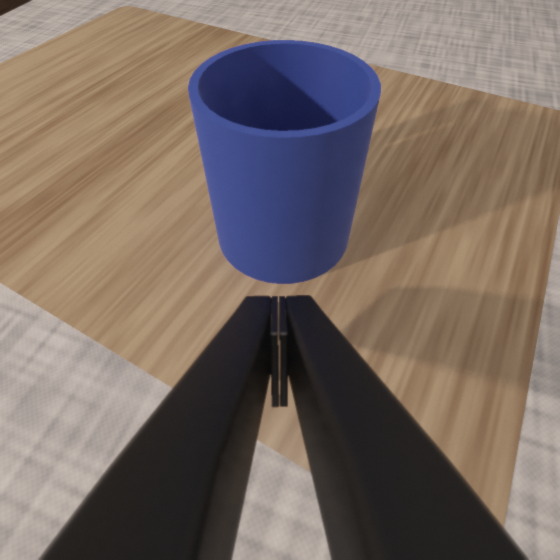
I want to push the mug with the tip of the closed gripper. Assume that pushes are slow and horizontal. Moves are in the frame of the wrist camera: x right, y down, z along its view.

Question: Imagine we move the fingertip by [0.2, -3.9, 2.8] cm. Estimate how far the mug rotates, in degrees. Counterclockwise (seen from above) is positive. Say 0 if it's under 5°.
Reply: 0

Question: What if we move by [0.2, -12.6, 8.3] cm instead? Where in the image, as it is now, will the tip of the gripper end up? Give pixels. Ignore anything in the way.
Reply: [281, 93]

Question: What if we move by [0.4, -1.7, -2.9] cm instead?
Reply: [291, 278]

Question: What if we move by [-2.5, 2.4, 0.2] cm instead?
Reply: [209, 390]

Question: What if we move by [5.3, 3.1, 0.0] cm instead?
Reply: [426, 409]

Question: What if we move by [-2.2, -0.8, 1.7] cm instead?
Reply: [224, 299]
